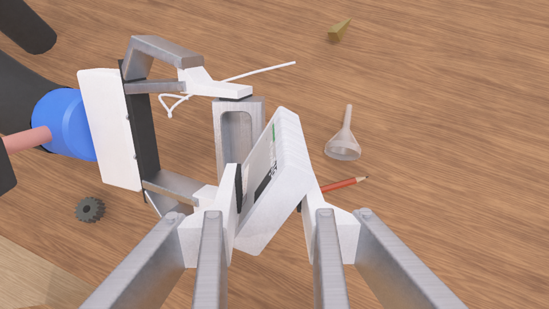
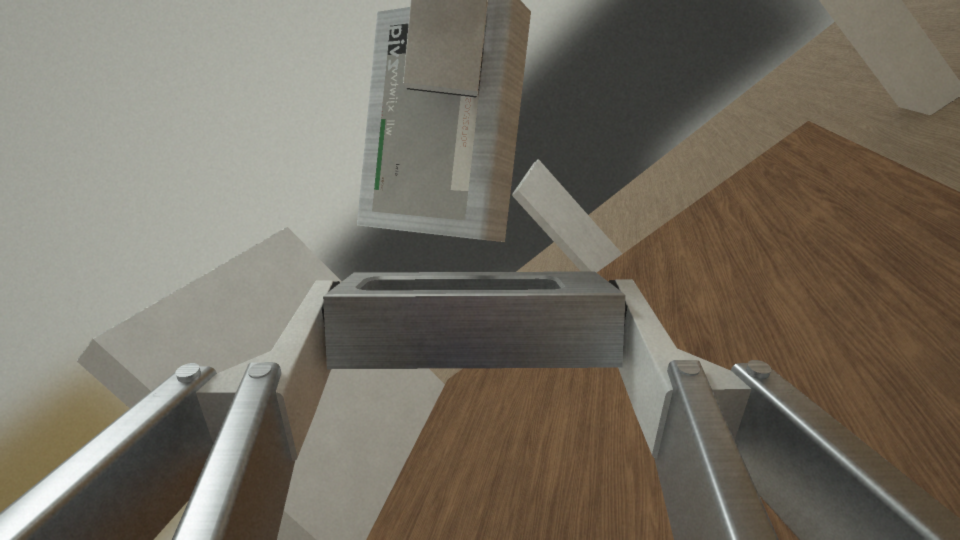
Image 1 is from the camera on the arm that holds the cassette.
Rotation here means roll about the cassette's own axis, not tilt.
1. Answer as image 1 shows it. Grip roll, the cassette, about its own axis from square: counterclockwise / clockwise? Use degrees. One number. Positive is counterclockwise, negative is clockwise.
-31
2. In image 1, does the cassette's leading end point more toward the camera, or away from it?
away
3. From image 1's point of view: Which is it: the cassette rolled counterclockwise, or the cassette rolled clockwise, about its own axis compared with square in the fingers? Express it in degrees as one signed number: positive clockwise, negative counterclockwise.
+31
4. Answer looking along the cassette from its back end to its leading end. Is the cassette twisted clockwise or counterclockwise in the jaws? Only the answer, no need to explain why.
clockwise
